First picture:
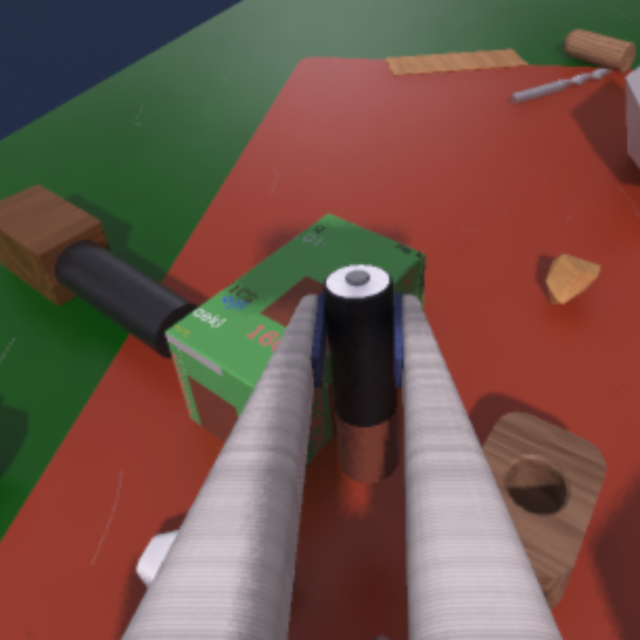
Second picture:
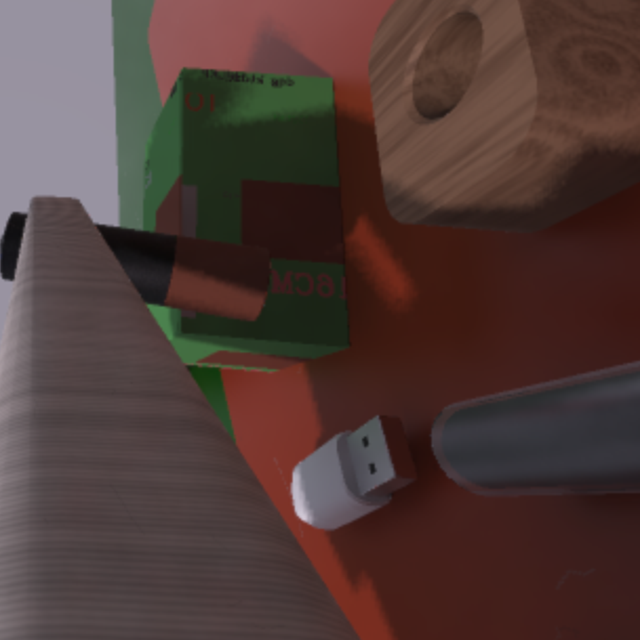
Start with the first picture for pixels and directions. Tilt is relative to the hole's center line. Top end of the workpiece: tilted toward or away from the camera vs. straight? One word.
away

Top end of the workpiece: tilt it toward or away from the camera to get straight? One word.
toward

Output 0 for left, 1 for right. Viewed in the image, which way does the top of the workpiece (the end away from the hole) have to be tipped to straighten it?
1

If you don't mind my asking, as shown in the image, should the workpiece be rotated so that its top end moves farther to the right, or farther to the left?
Its top end should move 4.0° farther to the right.

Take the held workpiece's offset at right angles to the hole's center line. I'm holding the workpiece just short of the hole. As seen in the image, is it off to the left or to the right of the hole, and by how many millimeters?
To the left, 41.1 mm

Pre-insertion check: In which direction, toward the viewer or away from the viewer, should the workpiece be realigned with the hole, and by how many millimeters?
Away from the viewer, 10.0 mm
